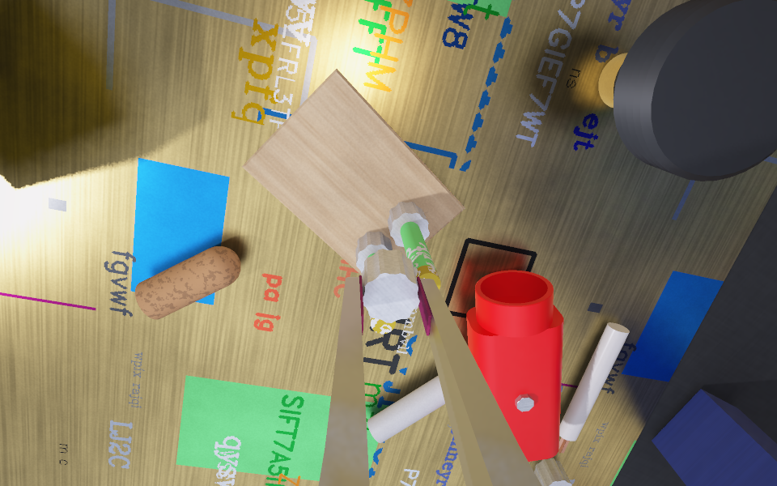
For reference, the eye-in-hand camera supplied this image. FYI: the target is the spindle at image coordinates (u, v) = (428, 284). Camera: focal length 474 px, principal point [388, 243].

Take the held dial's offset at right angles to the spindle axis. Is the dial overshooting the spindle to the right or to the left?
left
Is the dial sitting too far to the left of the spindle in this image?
Yes
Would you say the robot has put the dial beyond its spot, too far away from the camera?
No
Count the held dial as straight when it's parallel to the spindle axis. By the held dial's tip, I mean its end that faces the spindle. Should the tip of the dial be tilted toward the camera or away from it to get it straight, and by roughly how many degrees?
Away from the camera, 2°
